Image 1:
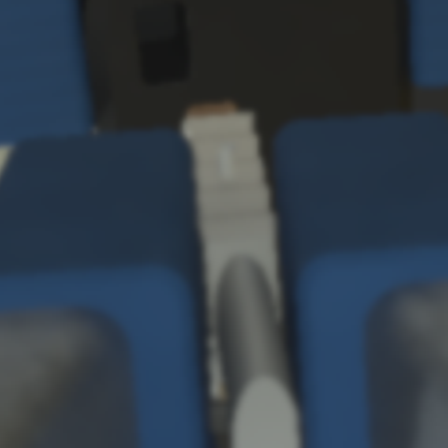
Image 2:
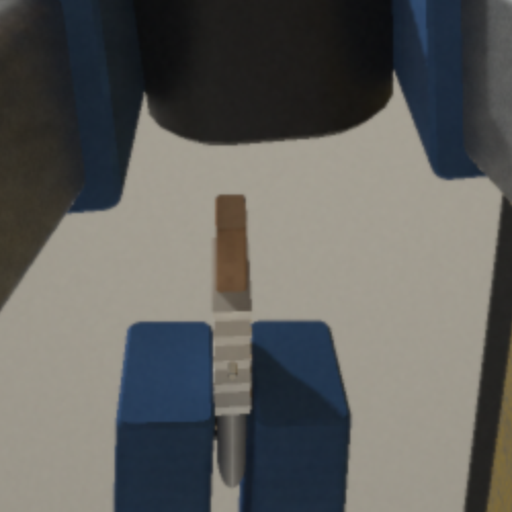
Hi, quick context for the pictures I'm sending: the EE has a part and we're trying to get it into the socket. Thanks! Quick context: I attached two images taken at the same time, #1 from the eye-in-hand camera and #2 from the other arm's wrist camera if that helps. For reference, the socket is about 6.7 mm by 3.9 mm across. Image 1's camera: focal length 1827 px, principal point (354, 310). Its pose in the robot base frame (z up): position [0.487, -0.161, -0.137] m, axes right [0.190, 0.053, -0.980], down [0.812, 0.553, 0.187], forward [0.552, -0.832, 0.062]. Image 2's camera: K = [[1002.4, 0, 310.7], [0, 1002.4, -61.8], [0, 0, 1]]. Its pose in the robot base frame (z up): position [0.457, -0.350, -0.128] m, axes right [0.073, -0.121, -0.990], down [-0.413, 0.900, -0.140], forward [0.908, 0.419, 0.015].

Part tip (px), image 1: (214, 143)
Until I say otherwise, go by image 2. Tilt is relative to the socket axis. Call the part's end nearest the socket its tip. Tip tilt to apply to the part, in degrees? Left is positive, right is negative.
+5°
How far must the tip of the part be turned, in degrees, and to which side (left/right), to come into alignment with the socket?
5 degrees, left
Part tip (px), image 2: (230, 210)
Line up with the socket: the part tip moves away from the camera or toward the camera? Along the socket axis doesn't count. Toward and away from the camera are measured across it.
Toward
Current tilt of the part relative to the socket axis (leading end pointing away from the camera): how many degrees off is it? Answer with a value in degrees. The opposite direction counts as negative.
1
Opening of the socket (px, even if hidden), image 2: (205, 102)
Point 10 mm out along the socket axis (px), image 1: (182, 99)
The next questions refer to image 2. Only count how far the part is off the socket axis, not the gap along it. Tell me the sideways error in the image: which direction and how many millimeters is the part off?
Right, 1.5 mm
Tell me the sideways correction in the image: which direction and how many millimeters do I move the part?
Left, 1.5 mm
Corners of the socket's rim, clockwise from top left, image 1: (134, 8), (185, 1), (193, 81), (143, 88)
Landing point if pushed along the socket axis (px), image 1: (184, 56)
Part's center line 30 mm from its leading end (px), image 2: (231, 408)
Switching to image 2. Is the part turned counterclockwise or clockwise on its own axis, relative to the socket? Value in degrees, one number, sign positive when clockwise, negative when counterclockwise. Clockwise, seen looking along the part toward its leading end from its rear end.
1
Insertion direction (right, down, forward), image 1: [-0.22, -0.51, 0.83]
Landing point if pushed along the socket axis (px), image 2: (219, 95)
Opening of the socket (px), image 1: (164, 45)
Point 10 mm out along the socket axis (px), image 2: (213, 180)
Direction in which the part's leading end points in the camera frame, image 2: [0.03, -0.92, -0.39]
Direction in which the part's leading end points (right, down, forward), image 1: [-0.14, -0.51, 0.85]
